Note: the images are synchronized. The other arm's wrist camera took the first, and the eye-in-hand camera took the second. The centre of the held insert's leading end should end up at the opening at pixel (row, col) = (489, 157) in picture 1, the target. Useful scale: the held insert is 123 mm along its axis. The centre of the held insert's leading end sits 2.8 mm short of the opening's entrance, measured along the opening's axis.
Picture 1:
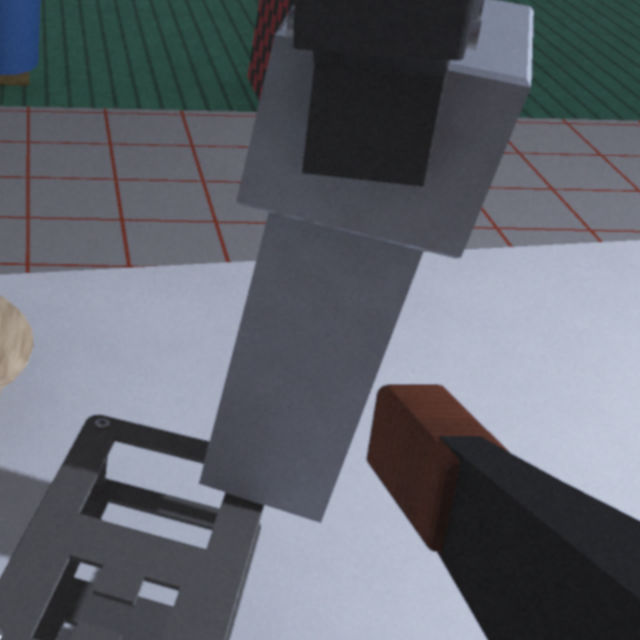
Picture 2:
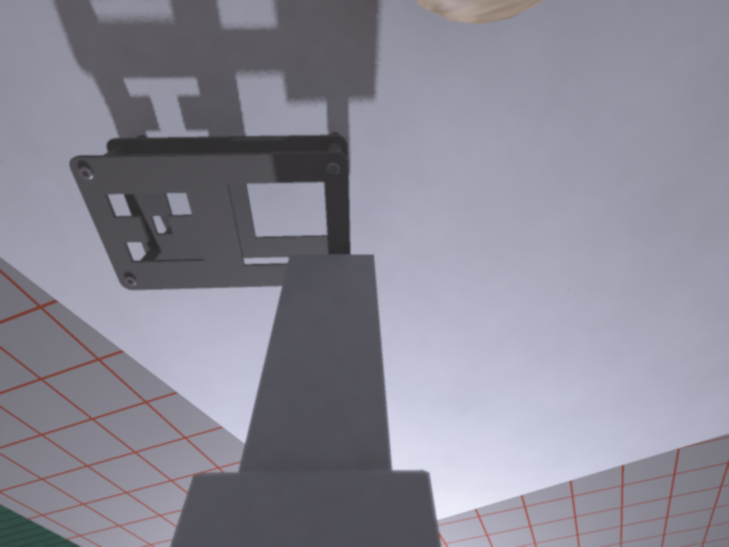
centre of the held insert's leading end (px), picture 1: (270, 464)
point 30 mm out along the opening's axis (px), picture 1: (170, 401)
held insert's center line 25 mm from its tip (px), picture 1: (293, 394)
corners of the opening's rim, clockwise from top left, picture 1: (115, 437), (233, 467), (205, 548), (77, 513)
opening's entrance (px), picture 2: (281, 226)
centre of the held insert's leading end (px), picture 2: (333, 287)
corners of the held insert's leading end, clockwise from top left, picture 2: (289, 254), (374, 254), (371, 315), (297, 316)
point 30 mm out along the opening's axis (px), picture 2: (268, 269)
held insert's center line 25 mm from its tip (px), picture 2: (330, 330)
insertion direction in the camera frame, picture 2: [-0.04, -0.55, 0.84]
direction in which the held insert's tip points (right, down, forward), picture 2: [-0.02, -0.60, 0.80]
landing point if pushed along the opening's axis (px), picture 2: (333, 283)
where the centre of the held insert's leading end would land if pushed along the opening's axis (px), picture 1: (269, 472)
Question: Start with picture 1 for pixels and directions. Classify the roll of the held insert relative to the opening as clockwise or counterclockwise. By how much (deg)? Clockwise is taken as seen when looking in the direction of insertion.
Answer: 0.8° clockwise
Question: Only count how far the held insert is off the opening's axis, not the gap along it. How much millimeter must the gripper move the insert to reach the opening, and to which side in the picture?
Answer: 28.7 mm to the left
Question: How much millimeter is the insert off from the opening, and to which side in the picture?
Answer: 28.7 mm to the right
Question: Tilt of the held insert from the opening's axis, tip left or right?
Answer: left
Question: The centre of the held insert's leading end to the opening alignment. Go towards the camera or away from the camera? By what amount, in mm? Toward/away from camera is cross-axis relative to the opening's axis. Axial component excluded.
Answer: 15.8 mm towards
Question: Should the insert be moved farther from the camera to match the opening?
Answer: No
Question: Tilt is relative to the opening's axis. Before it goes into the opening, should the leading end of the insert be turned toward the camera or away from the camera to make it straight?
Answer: toward
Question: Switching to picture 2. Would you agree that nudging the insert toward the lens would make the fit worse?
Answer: No
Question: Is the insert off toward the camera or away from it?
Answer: away
